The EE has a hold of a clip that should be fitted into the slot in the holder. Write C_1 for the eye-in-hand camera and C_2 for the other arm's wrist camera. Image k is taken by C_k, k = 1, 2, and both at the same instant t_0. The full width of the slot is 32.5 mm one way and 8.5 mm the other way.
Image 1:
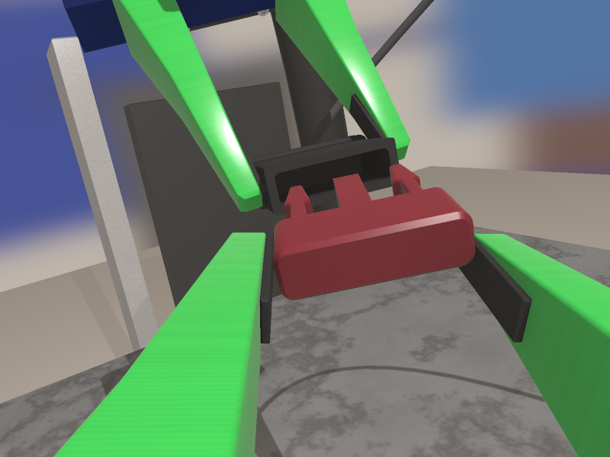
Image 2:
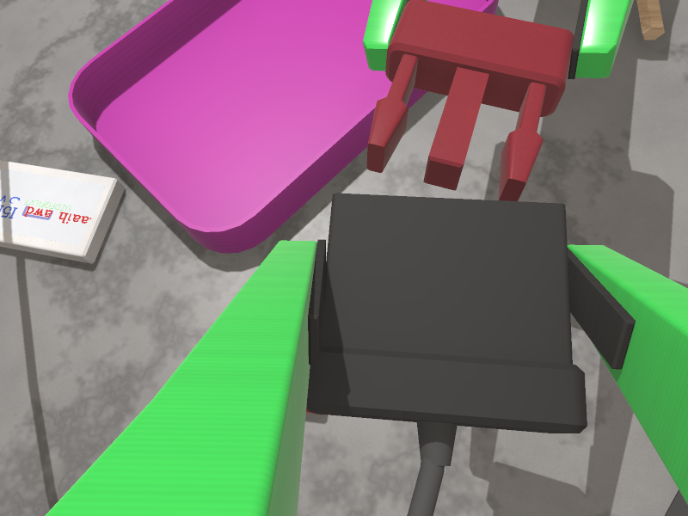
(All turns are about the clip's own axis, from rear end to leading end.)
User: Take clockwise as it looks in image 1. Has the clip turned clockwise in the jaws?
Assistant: No
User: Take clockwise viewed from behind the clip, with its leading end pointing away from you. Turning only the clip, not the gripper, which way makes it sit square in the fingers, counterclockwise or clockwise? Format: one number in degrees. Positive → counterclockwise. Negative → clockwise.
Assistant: -13
